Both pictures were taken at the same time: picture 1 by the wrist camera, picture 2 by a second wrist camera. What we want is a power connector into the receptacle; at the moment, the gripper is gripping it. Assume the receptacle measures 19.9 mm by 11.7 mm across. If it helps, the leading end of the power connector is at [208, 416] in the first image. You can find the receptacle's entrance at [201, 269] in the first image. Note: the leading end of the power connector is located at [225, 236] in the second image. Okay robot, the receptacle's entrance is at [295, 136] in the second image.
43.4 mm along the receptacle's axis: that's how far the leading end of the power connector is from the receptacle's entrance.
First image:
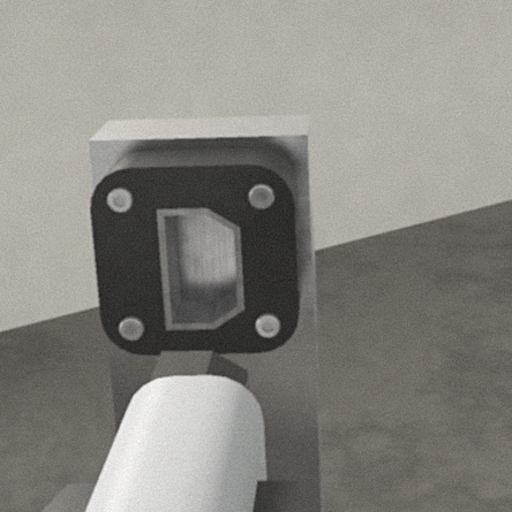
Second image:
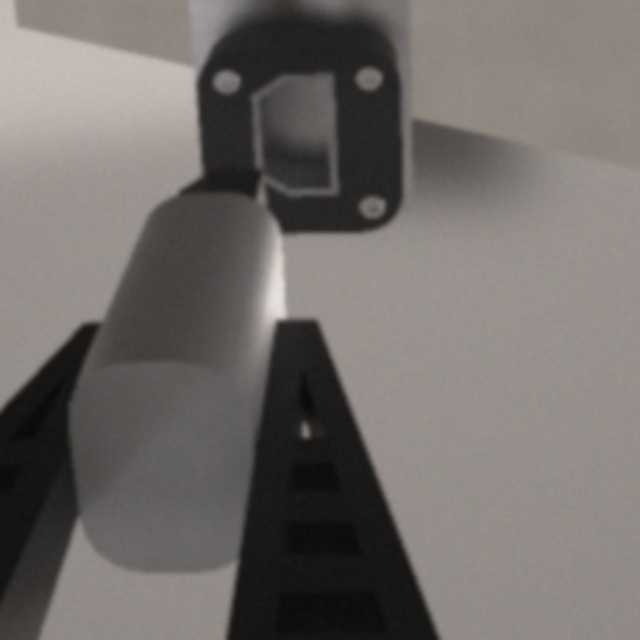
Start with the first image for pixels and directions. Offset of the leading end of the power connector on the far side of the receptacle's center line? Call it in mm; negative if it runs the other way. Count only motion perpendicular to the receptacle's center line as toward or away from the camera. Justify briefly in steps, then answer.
The first image: tip at [208, 416], receptacle at [201, 269]
The second image: tip at [225, 236], receptacle at [295, 136]
Let g be the gap along the axis, d the offset away from the first image's camera, and s the offset to the right in the first image
s ≈ 7.4 mm
In the first image it looks 17.9 mm out along the axis: 0.38 g + 0.92 d - 0.05 s = 17.9
In the second image it looks 14.1 mm out along the axis: 0.39 g - 0.91 d - 0.14 s = 14.1
Solving: g = 43.4 mm, d = 1.9 mm
Answer: 1.9

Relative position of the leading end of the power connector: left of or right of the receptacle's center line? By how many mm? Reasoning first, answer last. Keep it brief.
Tip at [208, 416], receptacle at [201, 269]
Gap along the axis ≈ 43.4 mm
Pushed straight in, it lands at [239, 292]
Its miss has a component of 42.7 px right
Scale that way ≈ 5.8 px/mm
Offset = 42.7 / 5.8 = 7.4 mm
Answer: right, 7.4 mm
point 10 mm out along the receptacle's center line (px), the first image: [193, 291]
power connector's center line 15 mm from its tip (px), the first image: [192, 480]
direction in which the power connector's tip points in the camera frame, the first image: [0.02, -0.26, 0.97]
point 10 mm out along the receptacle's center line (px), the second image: [291, 160]
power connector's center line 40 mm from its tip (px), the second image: [170, 447]
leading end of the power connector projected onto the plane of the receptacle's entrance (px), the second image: [257, 113]
